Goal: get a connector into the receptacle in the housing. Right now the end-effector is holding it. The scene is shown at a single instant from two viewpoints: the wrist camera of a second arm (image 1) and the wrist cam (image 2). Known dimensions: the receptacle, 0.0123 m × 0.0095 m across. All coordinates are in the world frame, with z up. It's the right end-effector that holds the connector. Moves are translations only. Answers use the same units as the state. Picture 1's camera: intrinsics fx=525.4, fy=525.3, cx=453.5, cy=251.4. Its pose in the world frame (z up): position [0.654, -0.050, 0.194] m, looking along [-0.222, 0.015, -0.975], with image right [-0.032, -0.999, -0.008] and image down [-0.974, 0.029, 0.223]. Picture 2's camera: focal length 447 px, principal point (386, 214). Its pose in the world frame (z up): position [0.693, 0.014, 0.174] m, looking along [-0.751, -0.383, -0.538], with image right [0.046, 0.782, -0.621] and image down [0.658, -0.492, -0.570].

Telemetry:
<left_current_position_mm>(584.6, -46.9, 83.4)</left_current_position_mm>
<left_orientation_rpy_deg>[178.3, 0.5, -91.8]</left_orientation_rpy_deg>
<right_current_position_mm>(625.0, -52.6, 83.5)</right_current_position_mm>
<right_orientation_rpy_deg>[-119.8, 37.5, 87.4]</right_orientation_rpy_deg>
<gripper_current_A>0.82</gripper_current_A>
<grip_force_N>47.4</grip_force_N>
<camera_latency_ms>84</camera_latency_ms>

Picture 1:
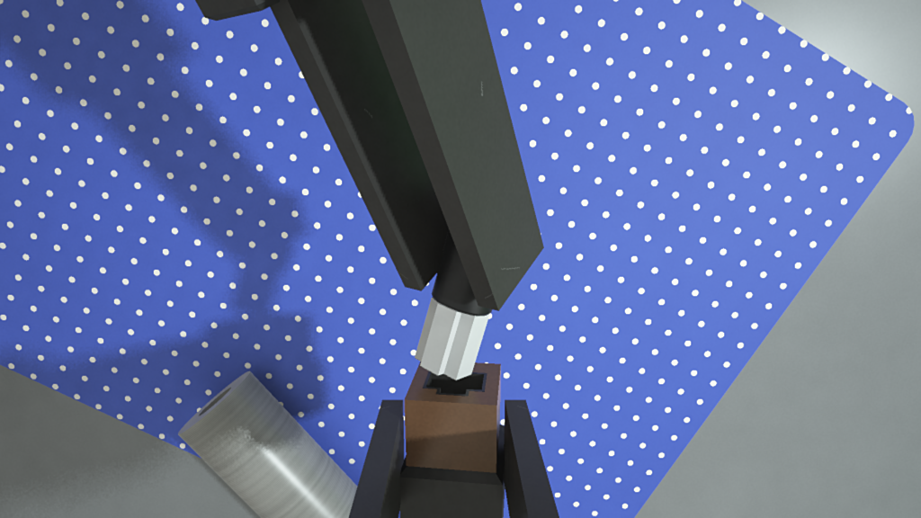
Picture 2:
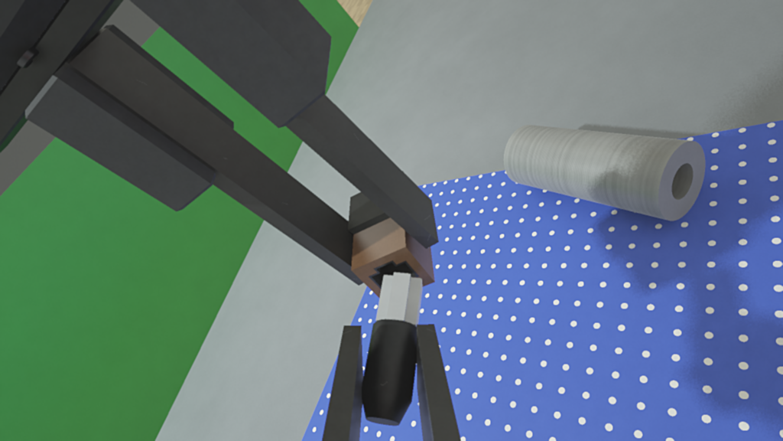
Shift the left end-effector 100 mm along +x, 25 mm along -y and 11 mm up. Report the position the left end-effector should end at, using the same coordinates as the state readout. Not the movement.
(684.6, -71.9, 94.4)
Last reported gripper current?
0.82 A
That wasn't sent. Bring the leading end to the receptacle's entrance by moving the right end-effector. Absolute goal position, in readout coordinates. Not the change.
(622.0, -55.5, 84.4)
